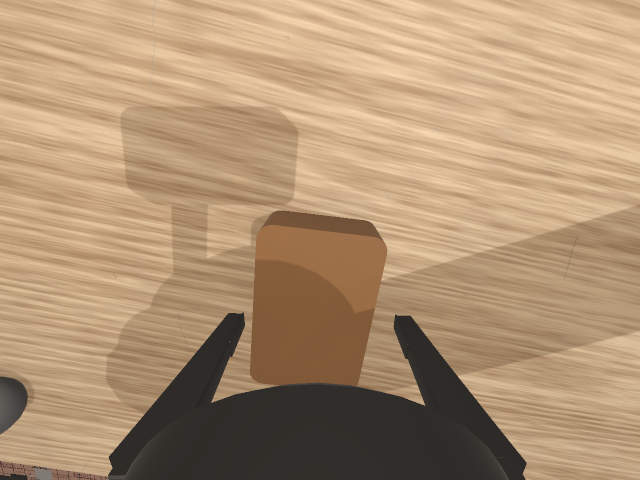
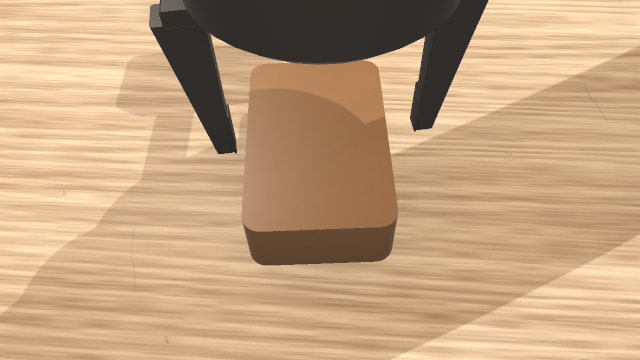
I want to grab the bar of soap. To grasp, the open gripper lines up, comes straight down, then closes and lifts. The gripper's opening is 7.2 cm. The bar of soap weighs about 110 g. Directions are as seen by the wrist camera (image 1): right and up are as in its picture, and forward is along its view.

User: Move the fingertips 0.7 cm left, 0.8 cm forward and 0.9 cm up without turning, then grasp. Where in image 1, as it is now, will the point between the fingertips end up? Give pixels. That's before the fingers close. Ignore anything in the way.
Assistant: [306, 297]

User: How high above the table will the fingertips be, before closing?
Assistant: 1.6 cm

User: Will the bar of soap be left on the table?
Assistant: No
